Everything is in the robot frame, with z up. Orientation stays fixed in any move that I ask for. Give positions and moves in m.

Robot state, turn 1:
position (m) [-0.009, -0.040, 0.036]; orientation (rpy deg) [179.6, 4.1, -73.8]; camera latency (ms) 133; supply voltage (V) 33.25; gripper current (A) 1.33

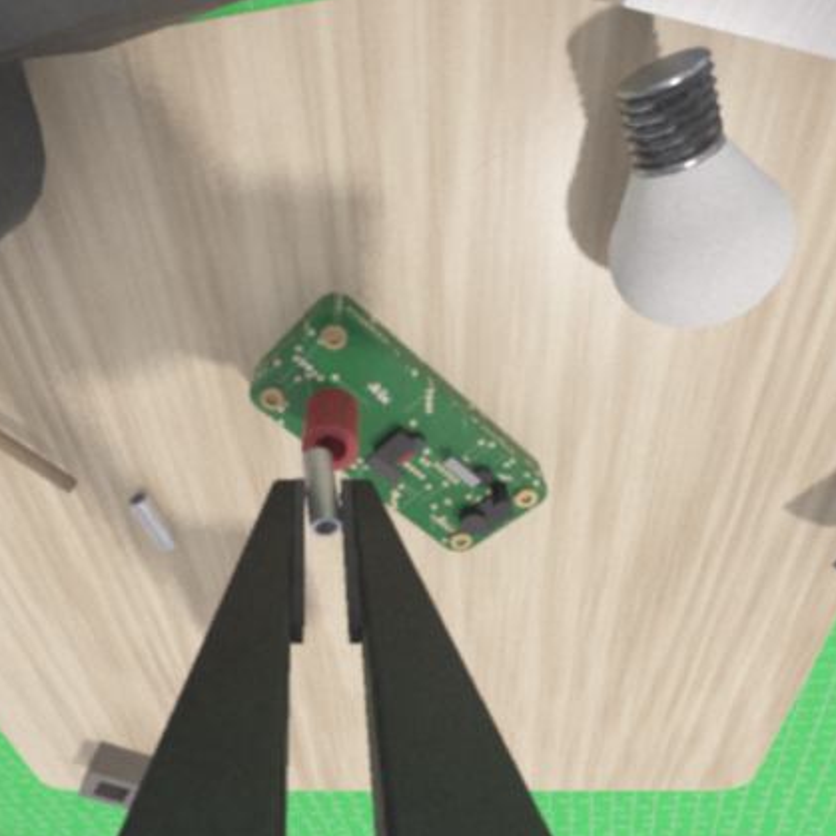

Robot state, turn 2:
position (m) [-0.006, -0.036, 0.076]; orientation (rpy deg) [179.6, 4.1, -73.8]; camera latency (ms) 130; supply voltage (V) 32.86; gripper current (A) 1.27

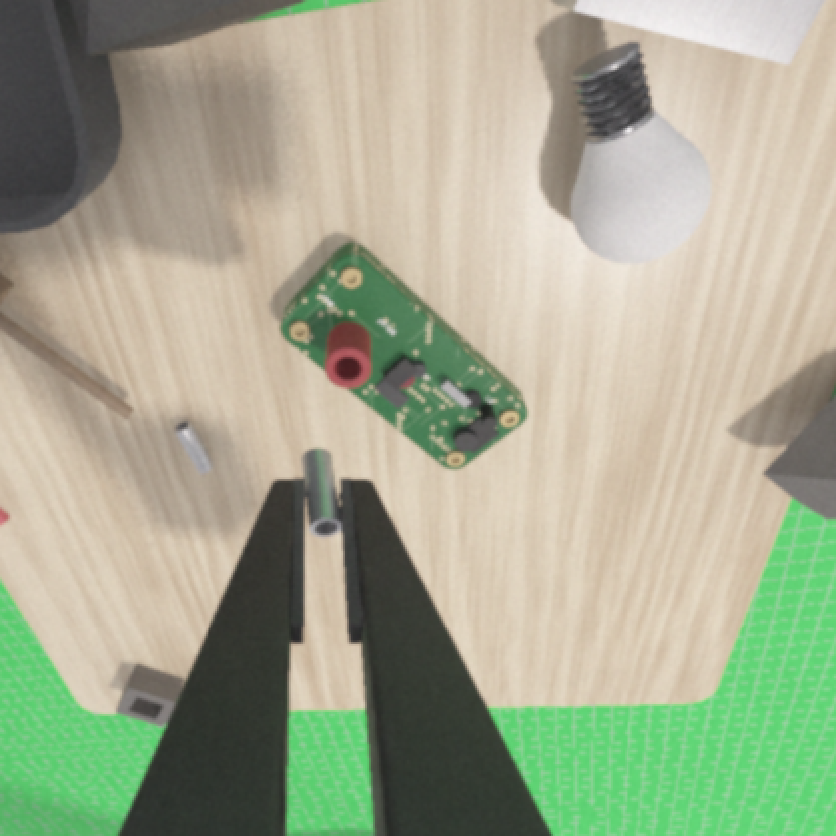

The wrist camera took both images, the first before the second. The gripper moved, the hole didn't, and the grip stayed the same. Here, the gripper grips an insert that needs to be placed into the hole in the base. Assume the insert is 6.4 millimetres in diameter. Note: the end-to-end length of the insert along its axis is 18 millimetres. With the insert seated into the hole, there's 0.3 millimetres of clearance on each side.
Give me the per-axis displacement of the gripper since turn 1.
[0.003, 0.004, 0.040]

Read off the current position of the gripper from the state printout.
[-0.006, -0.036, 0.076]

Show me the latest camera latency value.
130 ms
